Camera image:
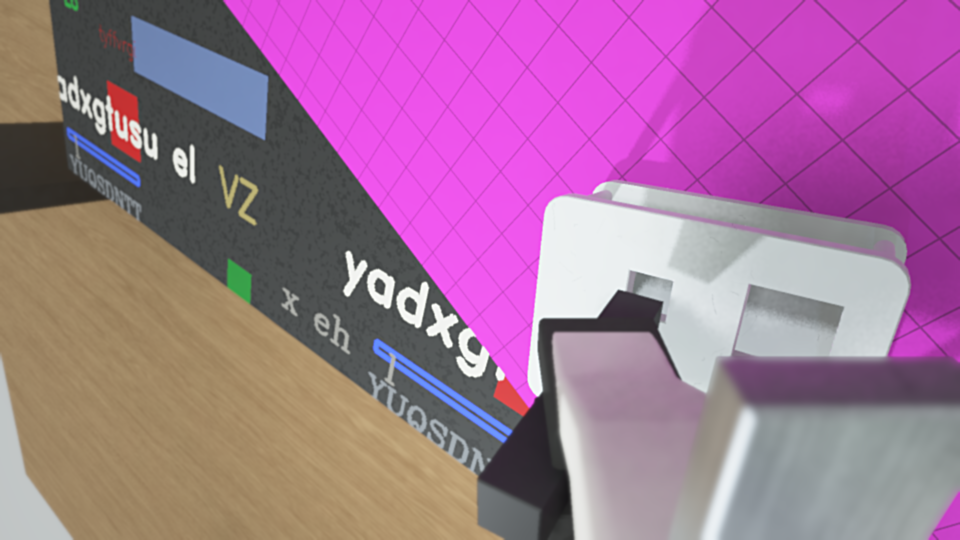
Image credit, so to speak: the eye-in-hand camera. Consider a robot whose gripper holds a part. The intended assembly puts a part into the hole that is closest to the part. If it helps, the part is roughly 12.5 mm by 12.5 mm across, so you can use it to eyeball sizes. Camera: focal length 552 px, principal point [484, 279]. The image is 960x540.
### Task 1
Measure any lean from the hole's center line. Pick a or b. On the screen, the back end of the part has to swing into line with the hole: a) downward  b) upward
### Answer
b
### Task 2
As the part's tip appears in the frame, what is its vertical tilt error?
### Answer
Tip tilted up
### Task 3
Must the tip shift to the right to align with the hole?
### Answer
no
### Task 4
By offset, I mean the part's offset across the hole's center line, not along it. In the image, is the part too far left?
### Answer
No
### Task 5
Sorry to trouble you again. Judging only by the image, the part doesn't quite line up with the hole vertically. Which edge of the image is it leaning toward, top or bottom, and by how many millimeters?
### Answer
Bottom, 1 mm
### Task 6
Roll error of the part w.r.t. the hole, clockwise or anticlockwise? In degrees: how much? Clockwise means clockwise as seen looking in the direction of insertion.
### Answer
clockwise, 2°
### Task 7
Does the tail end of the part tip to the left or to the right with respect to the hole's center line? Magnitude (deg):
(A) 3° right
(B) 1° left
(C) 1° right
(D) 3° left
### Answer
A
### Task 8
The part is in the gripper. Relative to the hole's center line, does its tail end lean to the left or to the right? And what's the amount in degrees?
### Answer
right, 3°
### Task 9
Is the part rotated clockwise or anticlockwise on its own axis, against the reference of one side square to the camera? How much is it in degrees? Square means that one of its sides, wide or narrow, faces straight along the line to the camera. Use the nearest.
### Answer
anticlockwise, 19°
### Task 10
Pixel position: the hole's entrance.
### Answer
[647, 296]
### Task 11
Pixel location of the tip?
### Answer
[637, 313]
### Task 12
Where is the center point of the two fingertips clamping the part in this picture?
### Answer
[589, 374]
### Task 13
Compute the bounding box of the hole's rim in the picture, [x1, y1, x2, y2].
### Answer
[623, 270, 673, 322]
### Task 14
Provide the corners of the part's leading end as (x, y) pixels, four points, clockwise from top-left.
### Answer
[618, 288], [664, 300], [656, 339], [613, 325]
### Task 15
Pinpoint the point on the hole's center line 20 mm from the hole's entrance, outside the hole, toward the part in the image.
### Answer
[621, 317]
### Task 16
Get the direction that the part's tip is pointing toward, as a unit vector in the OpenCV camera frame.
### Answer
[0.51, -0.43, 0.74]
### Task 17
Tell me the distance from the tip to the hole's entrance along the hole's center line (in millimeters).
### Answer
12 mm
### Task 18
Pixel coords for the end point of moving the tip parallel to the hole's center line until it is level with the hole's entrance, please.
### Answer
[651, 301]
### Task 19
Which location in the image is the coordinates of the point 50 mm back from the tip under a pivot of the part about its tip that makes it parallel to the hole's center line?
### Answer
[550, 389]
